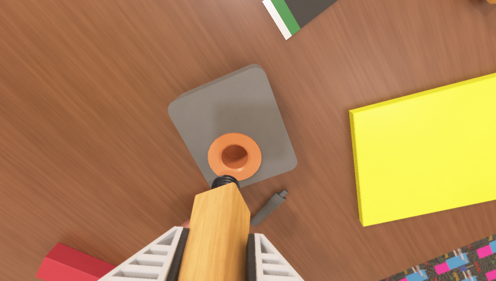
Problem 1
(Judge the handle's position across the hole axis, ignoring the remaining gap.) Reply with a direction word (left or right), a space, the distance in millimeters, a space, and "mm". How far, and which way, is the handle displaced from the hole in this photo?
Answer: left 3.2 mm
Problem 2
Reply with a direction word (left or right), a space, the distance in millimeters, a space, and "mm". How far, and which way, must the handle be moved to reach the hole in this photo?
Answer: right 3.2 mm
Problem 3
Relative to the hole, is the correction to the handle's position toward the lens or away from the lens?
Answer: Toward the lens
